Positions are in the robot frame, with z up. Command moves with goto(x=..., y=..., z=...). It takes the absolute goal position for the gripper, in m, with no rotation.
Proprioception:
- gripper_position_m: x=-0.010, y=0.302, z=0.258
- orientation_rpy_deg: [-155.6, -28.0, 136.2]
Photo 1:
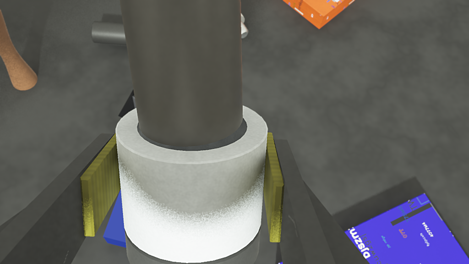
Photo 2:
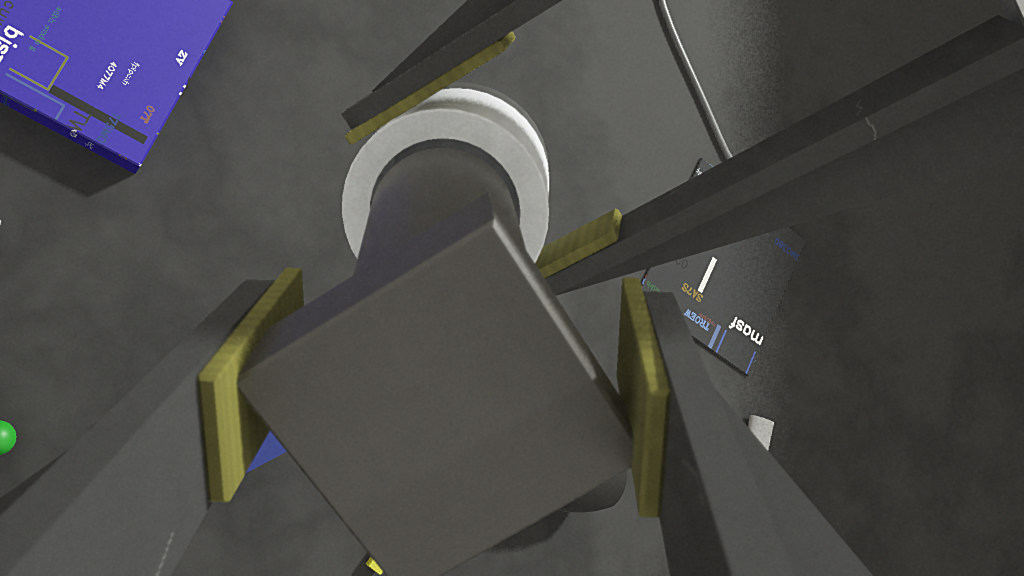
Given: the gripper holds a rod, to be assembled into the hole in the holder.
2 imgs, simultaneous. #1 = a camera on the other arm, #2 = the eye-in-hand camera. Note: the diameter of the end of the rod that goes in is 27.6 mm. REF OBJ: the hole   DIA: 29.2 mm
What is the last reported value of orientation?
[-155.6, -28.0, 136.2]
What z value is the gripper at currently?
0.258 m
